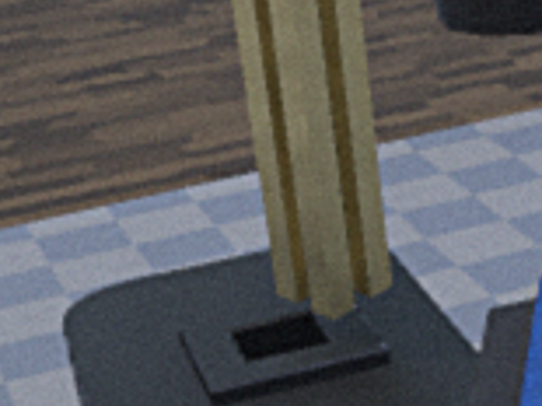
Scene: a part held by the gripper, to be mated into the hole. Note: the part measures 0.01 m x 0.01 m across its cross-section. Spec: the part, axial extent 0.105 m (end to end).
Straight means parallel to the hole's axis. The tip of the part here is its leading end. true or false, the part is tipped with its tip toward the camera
false

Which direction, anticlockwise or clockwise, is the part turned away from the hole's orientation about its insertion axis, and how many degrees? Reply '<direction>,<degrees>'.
anticlockwise,27.9

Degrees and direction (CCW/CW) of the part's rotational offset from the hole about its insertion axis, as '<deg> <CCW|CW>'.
27.9 CCW

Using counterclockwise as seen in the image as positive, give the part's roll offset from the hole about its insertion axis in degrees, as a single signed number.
27.9

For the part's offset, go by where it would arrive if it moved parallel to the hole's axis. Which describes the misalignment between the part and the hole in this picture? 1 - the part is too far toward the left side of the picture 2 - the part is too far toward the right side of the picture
2

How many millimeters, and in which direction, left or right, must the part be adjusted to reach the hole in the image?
7 mm, left

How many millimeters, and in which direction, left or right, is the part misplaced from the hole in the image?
7 mm, right
